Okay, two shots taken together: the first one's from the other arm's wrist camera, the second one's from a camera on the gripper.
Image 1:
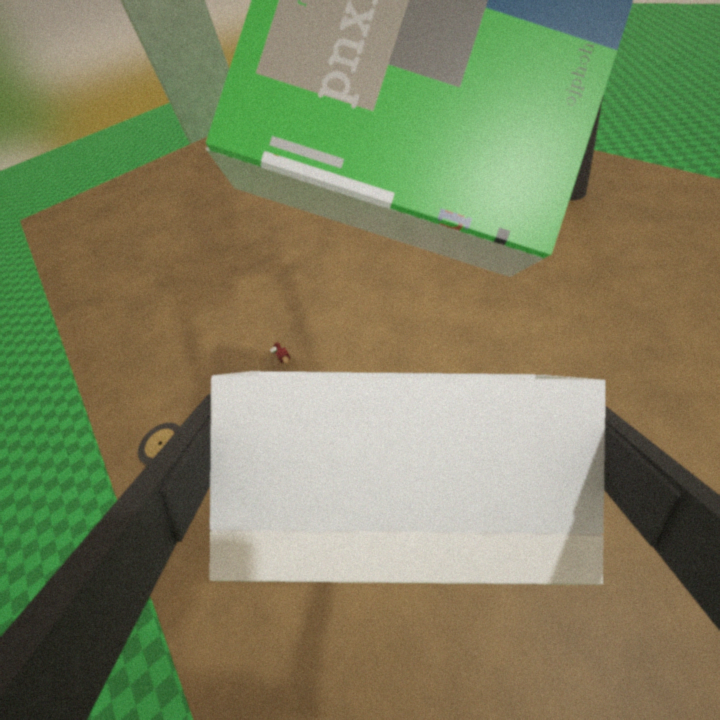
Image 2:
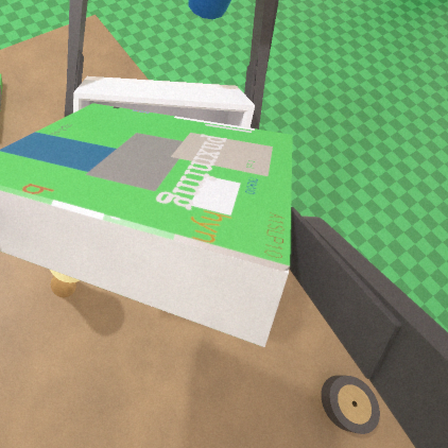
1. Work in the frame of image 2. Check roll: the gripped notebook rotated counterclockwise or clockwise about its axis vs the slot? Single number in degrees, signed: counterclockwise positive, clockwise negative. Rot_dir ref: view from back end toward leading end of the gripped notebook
0

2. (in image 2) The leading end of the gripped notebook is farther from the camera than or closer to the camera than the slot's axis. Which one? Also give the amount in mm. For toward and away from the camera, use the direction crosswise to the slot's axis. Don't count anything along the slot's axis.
Closer, 5.5 mm

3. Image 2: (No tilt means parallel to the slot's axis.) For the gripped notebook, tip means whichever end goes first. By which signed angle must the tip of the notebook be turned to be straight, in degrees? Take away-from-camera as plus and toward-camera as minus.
-4°

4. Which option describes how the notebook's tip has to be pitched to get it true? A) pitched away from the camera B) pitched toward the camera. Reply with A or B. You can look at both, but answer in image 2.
B

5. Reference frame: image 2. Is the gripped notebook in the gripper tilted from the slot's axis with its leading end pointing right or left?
Right

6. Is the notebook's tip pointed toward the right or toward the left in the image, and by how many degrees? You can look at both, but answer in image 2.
Toward the right, 17°

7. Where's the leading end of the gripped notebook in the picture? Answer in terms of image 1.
(375,220)

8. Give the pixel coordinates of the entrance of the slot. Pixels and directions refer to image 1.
(401,375)

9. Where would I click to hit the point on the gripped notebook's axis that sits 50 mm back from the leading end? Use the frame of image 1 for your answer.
(432,42)

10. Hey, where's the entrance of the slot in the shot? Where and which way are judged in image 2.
(157,127)

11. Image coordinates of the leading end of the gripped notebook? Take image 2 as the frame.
(179,140)

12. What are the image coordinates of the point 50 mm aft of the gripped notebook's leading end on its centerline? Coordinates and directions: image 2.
(144,182)

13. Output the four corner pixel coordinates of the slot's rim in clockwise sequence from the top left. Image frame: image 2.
(81,100), (244,112), (235,153), (79,140)

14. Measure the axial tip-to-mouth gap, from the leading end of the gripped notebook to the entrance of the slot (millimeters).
41.8 mm

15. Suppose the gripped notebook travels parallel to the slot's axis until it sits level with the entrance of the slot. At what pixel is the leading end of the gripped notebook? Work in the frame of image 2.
(174,115)

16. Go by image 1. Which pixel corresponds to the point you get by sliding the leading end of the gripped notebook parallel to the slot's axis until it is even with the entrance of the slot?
(373,376)

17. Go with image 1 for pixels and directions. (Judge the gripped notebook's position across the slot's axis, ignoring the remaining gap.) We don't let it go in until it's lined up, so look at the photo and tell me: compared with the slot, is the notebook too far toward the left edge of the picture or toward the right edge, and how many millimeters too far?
Toward the left edge, 7.6 mm

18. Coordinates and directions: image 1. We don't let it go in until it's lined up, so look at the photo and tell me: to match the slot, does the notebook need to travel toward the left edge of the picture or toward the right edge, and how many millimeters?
Toward the right edge, 7.6 mm

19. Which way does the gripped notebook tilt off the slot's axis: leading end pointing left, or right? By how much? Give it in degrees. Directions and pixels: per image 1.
Left, 17°

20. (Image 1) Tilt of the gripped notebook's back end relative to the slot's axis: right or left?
Right
